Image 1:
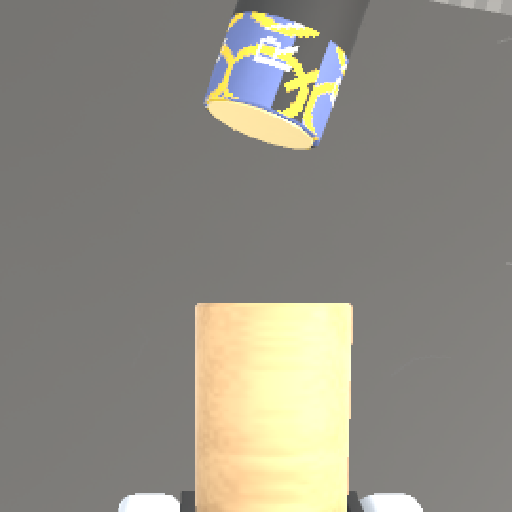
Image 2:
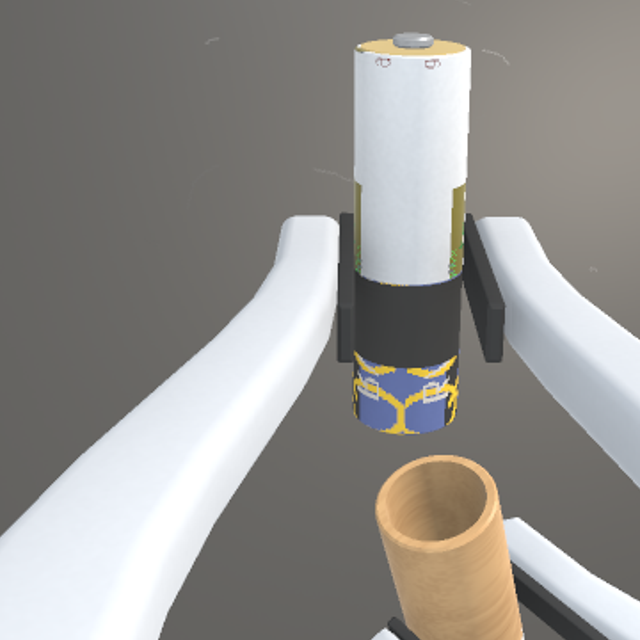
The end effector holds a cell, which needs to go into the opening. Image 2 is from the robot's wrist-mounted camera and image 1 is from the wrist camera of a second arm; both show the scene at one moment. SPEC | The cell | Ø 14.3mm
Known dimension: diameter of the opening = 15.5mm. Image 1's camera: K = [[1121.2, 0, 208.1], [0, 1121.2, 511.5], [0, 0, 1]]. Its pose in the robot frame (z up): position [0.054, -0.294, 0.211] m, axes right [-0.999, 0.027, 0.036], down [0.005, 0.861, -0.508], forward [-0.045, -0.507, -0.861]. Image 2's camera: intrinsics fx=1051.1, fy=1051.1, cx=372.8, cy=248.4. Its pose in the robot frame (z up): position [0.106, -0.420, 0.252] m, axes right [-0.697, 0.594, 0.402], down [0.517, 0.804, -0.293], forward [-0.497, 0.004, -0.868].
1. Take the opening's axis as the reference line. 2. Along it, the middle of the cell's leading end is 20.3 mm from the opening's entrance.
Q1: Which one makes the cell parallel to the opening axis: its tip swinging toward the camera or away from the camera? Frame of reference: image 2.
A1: Away
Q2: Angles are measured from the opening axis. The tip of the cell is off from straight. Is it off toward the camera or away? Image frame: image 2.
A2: toward
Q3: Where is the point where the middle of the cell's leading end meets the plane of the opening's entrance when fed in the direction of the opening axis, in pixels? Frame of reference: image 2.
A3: (428, 508)
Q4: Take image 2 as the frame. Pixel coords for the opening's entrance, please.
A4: (435, 499)
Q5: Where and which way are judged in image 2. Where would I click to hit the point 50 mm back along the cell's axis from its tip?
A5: (413, 46)
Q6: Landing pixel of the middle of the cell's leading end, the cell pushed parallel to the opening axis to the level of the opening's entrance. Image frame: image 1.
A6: (258, 303)
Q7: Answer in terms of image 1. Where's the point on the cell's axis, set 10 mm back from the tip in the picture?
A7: (289, 42)
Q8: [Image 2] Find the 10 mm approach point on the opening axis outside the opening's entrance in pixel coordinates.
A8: (424, 453)
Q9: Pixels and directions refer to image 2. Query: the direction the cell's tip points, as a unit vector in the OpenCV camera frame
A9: [-0.01, 0.94, 0.33]
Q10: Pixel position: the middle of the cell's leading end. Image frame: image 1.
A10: (260, 126)
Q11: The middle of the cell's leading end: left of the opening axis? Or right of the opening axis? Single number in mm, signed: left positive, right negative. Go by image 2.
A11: 1
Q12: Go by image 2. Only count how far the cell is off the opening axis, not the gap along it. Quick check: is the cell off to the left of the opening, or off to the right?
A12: It's off to the left.
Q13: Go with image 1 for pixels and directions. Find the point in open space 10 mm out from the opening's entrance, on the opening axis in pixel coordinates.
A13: (274, 217)
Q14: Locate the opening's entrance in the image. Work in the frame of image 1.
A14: (273, 303)
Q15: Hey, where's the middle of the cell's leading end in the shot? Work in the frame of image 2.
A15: (404, 411)
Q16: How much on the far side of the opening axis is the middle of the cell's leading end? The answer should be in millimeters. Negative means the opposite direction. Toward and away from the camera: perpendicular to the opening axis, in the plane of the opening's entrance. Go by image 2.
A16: -1
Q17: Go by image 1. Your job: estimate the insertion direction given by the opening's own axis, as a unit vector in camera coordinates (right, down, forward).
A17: [0.00, 0.98, 0.18]
